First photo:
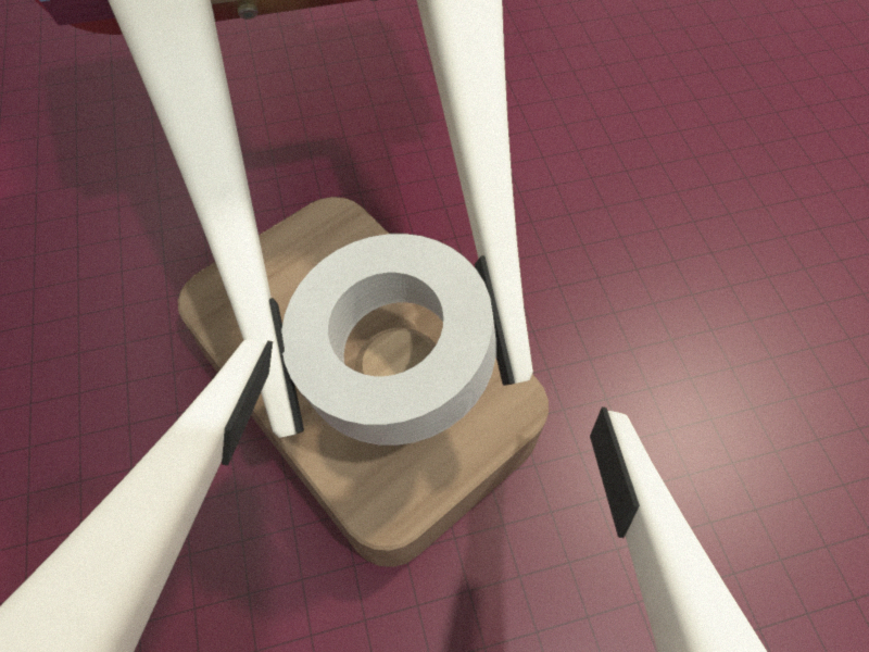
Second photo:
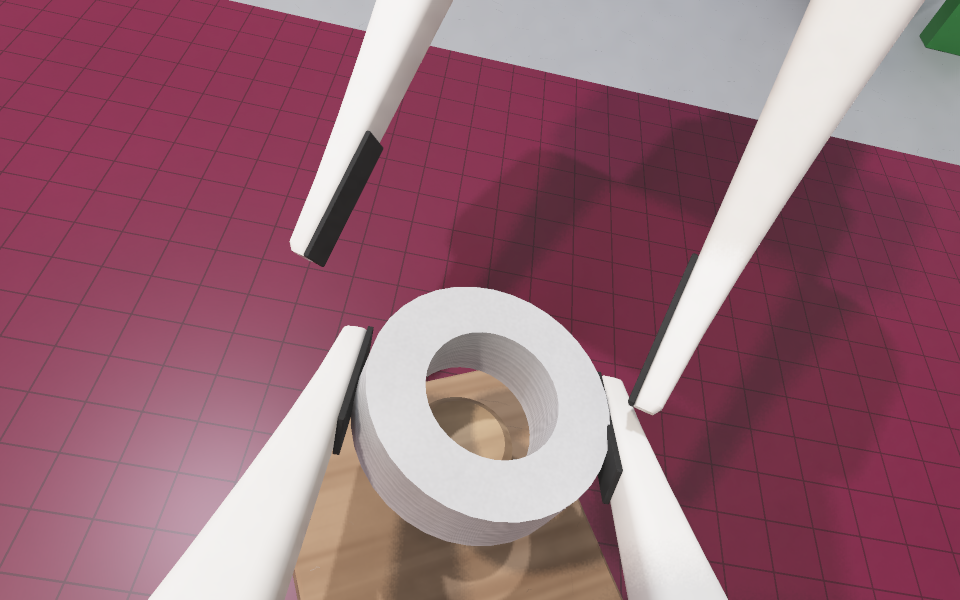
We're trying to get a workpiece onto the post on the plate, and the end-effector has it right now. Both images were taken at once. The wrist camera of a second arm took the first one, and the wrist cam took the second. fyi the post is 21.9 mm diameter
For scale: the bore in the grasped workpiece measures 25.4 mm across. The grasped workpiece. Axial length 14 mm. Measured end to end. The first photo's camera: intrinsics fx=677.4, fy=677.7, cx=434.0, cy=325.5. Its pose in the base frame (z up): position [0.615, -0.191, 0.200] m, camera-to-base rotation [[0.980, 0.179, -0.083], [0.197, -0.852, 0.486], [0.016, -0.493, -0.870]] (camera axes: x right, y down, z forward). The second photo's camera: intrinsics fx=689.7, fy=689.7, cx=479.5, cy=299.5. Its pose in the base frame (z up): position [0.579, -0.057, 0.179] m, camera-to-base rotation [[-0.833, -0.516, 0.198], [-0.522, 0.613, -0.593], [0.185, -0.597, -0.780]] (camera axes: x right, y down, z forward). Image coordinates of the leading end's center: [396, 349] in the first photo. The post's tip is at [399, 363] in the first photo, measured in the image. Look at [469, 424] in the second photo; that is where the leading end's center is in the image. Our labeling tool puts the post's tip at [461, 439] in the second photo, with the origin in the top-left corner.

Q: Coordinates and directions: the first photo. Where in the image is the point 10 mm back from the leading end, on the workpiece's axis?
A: [388, 330]
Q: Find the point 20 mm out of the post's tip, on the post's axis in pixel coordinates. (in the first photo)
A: [396, 322]
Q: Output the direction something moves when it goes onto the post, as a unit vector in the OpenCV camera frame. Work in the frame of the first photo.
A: [-0.02, 0.49, 0.87]
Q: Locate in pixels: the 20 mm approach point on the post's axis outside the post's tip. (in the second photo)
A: [479, 391]
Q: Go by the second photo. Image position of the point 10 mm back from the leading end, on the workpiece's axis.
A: [486, 402]
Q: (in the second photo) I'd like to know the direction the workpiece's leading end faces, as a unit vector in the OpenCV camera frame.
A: [-0.33, 0.55, 0.76]
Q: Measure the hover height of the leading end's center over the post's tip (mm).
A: 7.0
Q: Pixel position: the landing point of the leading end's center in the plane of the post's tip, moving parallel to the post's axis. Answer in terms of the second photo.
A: [463, 440]
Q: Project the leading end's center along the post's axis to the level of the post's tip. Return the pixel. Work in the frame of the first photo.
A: [397, 363]
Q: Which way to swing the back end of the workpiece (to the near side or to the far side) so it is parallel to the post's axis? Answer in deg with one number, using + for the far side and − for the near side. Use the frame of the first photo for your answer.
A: 1.0
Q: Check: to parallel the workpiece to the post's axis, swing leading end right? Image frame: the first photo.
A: no
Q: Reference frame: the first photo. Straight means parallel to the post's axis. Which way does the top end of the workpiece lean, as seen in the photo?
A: Left
